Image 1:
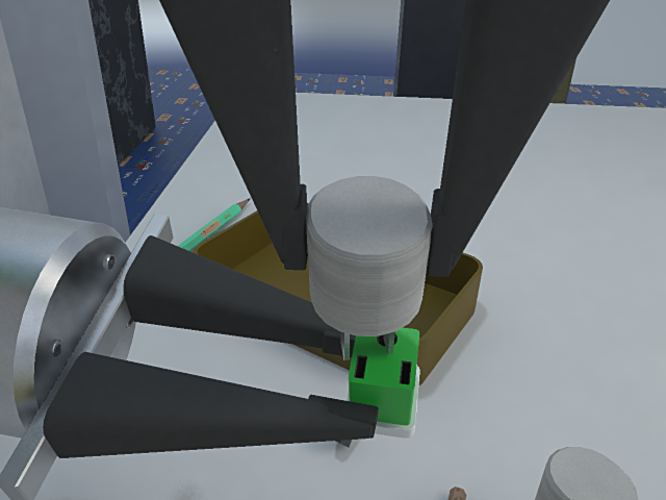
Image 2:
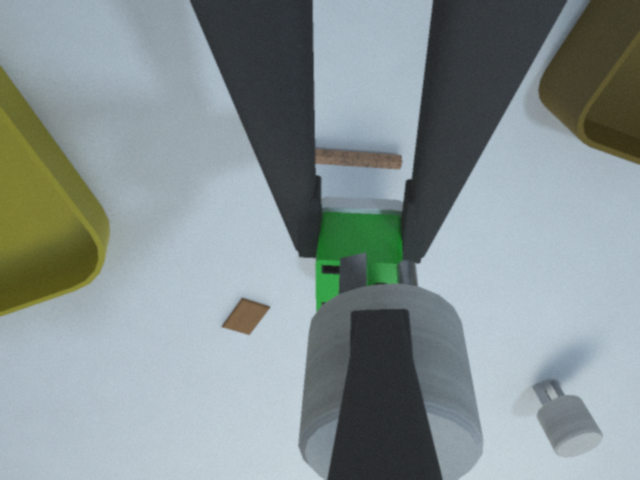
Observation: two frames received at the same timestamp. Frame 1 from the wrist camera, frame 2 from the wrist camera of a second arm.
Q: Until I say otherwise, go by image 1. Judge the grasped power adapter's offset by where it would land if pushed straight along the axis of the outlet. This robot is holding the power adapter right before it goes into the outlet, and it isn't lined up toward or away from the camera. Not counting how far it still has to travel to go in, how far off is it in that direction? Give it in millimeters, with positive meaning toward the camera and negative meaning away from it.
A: -6 mm
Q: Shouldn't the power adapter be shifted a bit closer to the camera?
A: Yes
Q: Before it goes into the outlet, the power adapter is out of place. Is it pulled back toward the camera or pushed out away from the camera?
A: Pushed out
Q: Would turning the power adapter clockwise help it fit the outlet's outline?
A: Yes.
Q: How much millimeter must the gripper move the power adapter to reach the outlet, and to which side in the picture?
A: 6 mm to the right
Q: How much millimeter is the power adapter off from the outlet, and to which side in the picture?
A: 6 mm to the left
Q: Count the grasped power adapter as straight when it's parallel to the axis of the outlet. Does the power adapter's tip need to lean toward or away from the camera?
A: It needs to lean away from the camera.
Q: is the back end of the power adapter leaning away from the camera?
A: yes
